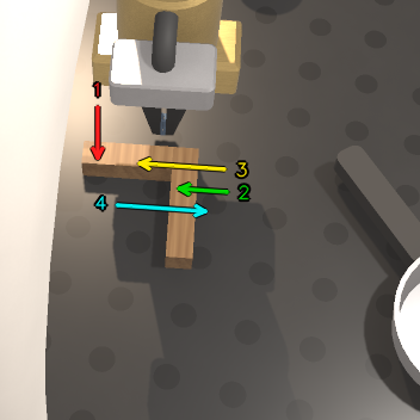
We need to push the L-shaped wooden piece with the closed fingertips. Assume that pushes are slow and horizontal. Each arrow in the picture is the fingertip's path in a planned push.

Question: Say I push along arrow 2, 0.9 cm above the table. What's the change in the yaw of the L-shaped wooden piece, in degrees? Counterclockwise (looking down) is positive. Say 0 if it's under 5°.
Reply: 0
